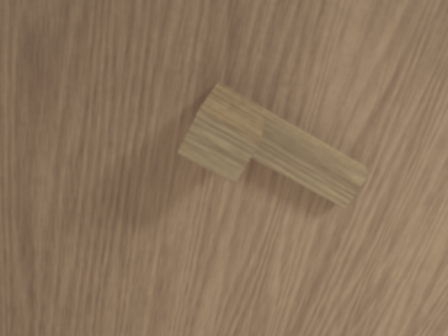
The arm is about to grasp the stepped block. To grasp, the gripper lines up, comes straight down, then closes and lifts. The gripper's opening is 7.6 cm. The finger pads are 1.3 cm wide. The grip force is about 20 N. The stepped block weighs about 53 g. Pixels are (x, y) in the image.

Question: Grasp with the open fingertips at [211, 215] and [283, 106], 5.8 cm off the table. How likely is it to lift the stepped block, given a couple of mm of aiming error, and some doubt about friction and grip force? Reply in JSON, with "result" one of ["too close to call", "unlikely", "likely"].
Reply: {"result": "too close to call"}
